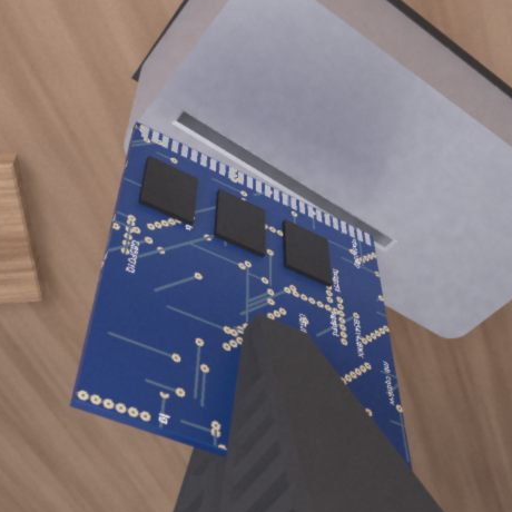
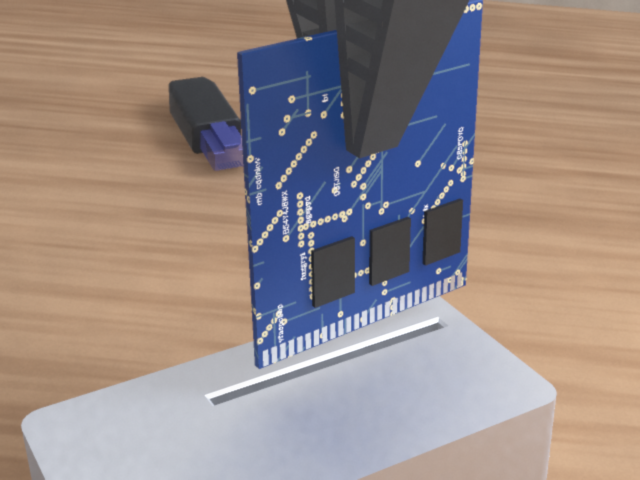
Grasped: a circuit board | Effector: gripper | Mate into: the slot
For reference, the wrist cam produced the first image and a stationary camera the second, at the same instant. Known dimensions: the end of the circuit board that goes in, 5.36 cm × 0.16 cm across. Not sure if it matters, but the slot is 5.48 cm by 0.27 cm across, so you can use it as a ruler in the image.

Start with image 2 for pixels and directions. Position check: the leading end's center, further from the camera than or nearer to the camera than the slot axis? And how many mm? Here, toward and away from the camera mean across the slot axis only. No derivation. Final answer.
4.1 mm further
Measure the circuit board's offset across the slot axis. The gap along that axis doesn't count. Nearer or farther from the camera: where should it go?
nearer
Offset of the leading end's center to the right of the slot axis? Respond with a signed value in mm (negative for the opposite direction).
+7.1
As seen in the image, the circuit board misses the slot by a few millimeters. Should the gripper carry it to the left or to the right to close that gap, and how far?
To the left, 7.1 mm
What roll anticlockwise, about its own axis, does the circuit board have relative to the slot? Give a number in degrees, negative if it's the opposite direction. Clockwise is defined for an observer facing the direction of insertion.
+6
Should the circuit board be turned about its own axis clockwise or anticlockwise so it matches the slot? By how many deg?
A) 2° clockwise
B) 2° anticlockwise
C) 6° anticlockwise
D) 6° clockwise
D
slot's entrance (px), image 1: (291, 186)
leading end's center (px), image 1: (260, 184)
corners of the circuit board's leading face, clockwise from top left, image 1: (140, 122), (370, 233), (365, 238), (136, 128)
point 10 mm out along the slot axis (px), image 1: (293, 216)
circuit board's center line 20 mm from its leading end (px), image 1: (260, 251)
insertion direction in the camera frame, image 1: [-0.03, -0.65, 0.76]
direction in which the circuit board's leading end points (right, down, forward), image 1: [-0.03, -0.65, 0.76]
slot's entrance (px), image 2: (332, 359)
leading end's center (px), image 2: (366, 323)
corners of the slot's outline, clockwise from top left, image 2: (208, 396), (437, 319), (444, 325), (214, 403)
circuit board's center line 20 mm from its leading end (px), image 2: (367, 239)
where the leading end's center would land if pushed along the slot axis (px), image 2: (366, 347)
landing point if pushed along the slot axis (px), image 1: (260, 166)
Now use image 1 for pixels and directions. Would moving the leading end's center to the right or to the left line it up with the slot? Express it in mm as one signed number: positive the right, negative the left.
+6.4
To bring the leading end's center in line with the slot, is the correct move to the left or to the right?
right
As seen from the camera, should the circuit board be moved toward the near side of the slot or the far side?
far
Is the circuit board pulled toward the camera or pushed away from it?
pulled
